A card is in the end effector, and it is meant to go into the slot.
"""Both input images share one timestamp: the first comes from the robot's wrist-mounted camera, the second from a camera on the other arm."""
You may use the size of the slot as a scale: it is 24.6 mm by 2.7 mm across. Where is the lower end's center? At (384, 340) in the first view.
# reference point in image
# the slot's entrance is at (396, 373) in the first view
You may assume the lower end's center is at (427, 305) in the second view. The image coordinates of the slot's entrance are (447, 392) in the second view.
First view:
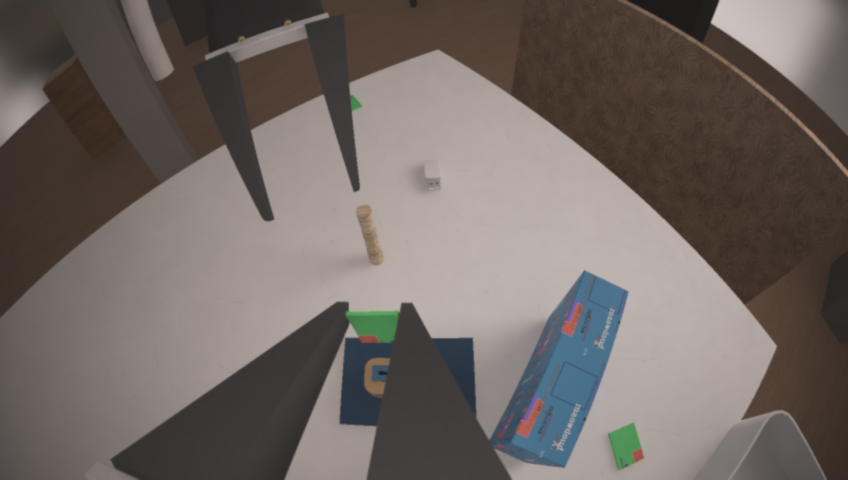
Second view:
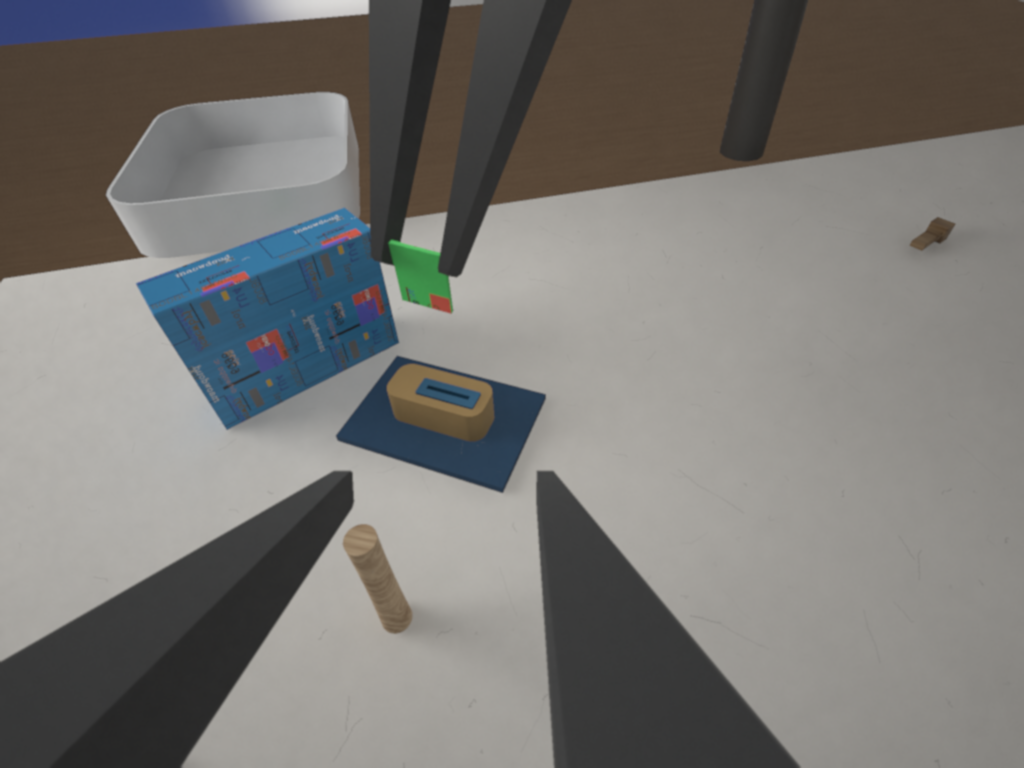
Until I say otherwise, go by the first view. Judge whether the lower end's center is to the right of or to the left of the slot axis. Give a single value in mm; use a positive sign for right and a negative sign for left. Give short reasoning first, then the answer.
Lower end at (384, 340), slot at (396, 373)
Gap along the axis ≈ 61.6 mm
Pushed straight in, it lands at (396, 366)
Its miss has a component of 0.5 px left
Scale that way ≈ 1.47 px/mm
Offset = 0.5 / 1.47 = 0.3 mm
Answer: -0.3
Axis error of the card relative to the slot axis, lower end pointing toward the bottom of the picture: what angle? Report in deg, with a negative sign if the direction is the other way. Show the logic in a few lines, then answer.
Lower end at (384, 340)
30 mm back along its center line: (372, 315)
If it were straight, that would be at (376, 321)
The difference has a component of 6.7 px toward the top of the picture
At about 2.08 px/mm, that's 6.7 / 2.08 = 3.2 mm
Its top leans asin(3.2 / 30) = 6° that way, so its lower end points toward the bottom of the picture
Answer: 6
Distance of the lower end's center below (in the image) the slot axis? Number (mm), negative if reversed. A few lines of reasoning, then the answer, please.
Lower end at (384, 340), slot at (396, 373)
Gap along the axis ≈ 61.6 mm
Pushed straight in, it lands at (396, 366)
Its miss has a component of 7.2 px toward the top of the picture
Scale that way ≈ 1.42 px/mm
Offset = 7.2 / 1.42 = 5.1 mm
Answer: -5.1
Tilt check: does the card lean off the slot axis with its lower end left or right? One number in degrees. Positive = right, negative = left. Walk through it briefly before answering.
Lower end at (384, 340)
30 mm back along its center line: (372, 315)
If it were straight, that would be at (376, 321)
The difference has a component of 4.1 px left
At about 2.2 px/mm, that's 4.1 / 2.2 = 1.9 mm
Its top leans asin(1.9 / 30) = 4° that way, so its lower end points right
Answer: 4
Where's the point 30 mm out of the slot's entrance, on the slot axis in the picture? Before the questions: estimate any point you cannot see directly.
(391, 363)
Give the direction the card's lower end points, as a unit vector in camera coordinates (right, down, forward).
[0.09, 0.62, 0.78]
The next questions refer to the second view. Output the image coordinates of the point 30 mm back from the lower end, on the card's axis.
(417, 252)
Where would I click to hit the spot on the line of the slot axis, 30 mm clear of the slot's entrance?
(440, 350)
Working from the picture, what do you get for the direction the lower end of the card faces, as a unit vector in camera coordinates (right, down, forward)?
[0.00, 0.61, 0.80]
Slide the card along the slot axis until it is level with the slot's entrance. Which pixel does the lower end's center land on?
(444, 399)
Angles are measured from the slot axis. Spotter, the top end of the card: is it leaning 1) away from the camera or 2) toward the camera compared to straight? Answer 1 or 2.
2
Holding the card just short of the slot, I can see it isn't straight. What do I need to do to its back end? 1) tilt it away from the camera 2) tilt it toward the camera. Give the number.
1
